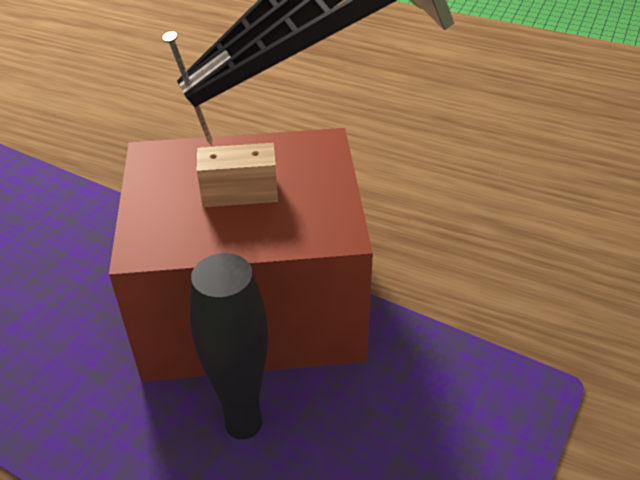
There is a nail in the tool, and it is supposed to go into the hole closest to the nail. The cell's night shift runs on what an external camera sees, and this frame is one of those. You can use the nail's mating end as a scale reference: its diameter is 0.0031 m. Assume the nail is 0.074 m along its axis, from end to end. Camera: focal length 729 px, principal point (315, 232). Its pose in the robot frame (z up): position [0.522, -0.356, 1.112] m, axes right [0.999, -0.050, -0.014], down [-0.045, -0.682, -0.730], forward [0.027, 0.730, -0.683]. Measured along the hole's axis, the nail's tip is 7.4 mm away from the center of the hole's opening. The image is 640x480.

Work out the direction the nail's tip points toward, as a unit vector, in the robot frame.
[0.16, 0.13, -0.98]

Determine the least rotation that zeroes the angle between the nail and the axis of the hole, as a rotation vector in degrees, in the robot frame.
[-8, 9, 0]

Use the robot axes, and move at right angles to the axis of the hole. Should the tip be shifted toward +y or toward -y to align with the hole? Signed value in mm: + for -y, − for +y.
-0.1

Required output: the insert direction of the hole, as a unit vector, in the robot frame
[0.00, 0.00, -1.00]

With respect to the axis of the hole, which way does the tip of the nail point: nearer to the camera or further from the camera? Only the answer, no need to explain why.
further

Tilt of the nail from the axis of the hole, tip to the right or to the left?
right

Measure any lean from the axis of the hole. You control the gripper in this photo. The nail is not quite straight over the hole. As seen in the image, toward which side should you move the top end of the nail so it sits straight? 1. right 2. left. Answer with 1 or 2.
1
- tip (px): (212, 145)
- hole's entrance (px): (213, 156)
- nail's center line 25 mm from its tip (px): (199, 112)
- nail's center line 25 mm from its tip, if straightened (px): (206, 107)
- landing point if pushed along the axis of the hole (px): (213, 156)
